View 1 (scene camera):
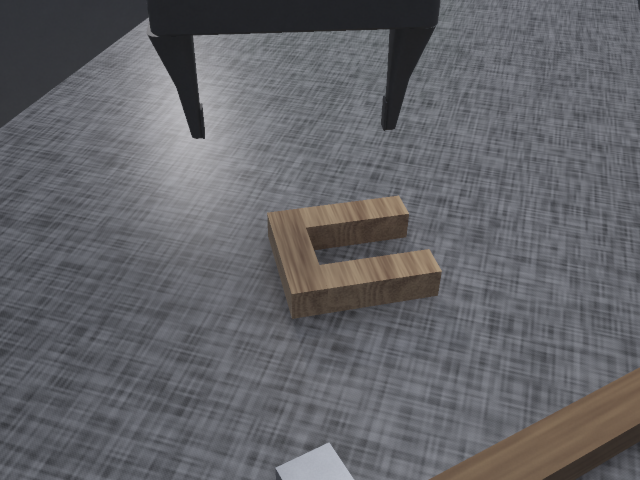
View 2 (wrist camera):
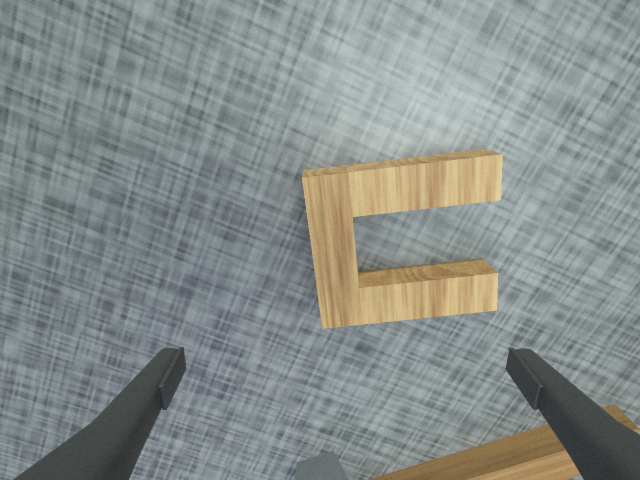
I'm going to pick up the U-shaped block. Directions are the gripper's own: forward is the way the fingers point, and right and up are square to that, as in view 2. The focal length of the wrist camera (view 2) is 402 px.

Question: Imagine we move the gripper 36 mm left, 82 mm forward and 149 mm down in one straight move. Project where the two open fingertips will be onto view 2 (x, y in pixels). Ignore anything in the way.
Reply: (194, 474) and (358, 473)

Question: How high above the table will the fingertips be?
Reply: 30 mm

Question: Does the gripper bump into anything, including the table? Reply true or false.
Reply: false

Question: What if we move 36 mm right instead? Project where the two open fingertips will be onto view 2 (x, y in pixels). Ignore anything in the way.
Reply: (294, 357) and (615, 358)

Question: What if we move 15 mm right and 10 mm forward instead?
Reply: (236, 340) and (536, 341)

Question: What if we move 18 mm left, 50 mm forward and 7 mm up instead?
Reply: (178, 274) and (419, 275)

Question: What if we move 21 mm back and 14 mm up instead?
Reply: (156, 361) and (549, 361)

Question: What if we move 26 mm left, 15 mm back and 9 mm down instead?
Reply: (83, 413) and (437, 413)

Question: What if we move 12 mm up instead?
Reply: (181, 325) and (513, 326)

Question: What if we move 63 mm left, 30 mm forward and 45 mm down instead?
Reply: (73, 401) and (317, 401)
